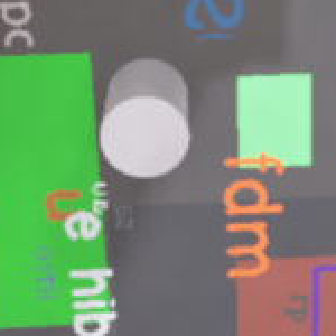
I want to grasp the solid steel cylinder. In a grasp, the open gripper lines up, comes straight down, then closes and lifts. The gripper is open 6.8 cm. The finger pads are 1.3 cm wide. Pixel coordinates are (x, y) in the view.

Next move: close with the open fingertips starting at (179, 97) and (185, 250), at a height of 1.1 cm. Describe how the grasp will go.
A finger hits the solid steel cylinder on the way in.
